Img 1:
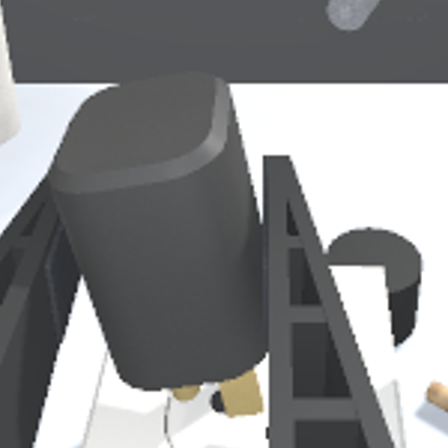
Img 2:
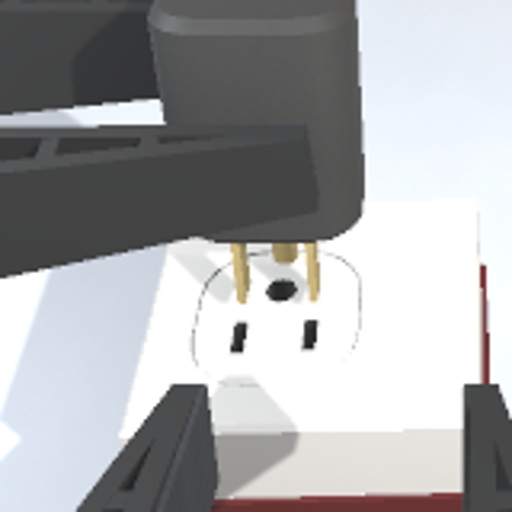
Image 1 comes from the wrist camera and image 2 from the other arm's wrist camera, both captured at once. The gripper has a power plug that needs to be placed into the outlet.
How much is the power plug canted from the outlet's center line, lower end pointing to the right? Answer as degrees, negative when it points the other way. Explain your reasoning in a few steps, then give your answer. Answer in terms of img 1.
Lower end at [219, 388]
50 mm back along its center line: [149, 149]
If it were straight, that would be at [210, 155]
The difference has a component of 61.8 px to the left
At about 6.67 px/mm, that's 61.8 / 6.67 = 9.3 mm
Its top leans asin(9.3 / 50) = 11° that way, so its lower end points to the right
So: 11

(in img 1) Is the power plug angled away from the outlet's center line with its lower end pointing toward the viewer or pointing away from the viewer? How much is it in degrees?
4 degrees toward

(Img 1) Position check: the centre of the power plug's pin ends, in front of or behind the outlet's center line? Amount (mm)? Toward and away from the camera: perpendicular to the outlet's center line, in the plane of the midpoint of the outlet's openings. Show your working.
Img 1: lower end at [219, 388], outlet at [258, 401]
Img 2: lower end at [282, 277], outlet at [277, 314]
Let g be the gap along the axis, d the offset away from img 1's camera, and s the offset to the right in img 1
s ≈ -6.9 mm
In img 1 it looks 2.2 mm out along the axis: 0.63 g + 0.77 d + 0.03 s = 2.2
In img 2 it looks 6.4 mm out along the axis: 0.68 g - 0.16 d - 0.72 s = 6.4
Solving: g = 2.4 mm, d = 1.2 mm
So: 1.2 mm behind
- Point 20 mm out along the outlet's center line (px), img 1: [258, 319]
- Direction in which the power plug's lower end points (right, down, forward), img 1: [0.19, 0.89, 0.41]
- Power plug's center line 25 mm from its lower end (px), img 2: [270, 159]
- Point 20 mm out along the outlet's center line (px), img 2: [258, 236]
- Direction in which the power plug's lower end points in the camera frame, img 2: [-0.01, 0.82, 0.57]
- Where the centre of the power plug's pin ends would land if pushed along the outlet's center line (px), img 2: [285, 286]
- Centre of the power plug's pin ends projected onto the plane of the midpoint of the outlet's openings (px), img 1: [220, 398]

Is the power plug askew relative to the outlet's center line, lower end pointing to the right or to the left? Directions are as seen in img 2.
Left

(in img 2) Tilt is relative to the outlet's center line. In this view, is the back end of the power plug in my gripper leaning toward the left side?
No

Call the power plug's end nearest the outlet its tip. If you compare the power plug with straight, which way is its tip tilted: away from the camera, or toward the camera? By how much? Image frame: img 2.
Toward the camera, 10 degrees

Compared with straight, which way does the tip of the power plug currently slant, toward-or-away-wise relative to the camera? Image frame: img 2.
Toward the camera
